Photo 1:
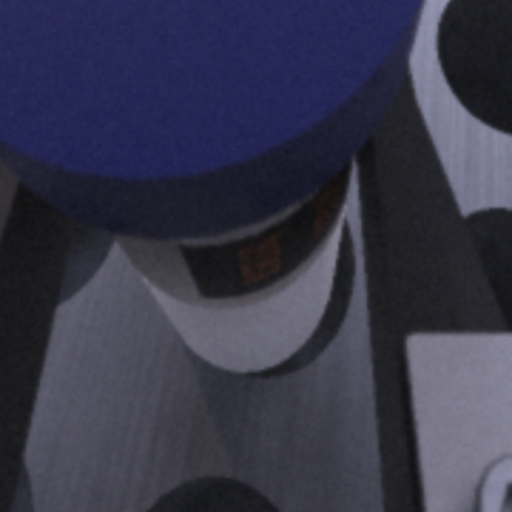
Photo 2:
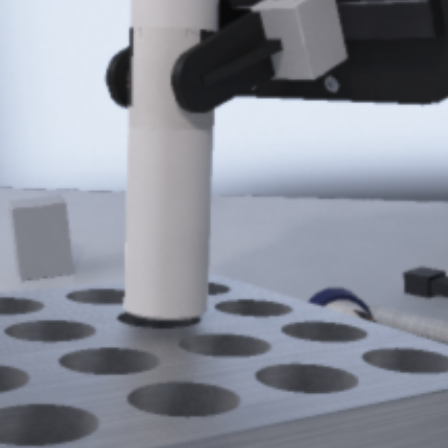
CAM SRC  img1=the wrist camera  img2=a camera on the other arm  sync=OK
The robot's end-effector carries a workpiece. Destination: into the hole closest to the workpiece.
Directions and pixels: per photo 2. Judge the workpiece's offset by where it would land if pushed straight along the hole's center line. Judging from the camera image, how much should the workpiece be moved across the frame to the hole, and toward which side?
1.9 mm toward the left
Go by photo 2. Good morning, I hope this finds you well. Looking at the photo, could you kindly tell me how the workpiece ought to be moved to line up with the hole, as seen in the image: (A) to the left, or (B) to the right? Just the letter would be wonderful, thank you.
A
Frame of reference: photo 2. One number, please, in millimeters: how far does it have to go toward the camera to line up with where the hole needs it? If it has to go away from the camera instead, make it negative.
-2.0 mm
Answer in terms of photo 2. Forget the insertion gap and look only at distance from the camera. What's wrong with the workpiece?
Too close to the camera.
